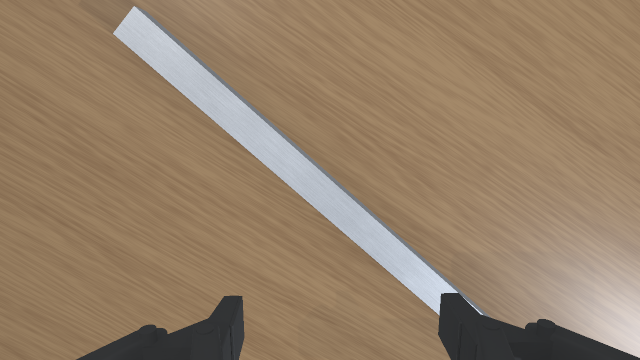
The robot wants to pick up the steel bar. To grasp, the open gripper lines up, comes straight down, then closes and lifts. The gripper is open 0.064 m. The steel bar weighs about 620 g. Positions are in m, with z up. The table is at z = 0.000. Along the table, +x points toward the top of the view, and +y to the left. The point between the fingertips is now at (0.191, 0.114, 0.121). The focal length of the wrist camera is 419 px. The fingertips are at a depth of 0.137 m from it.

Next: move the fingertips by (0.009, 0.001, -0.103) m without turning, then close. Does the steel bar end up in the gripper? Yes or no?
No
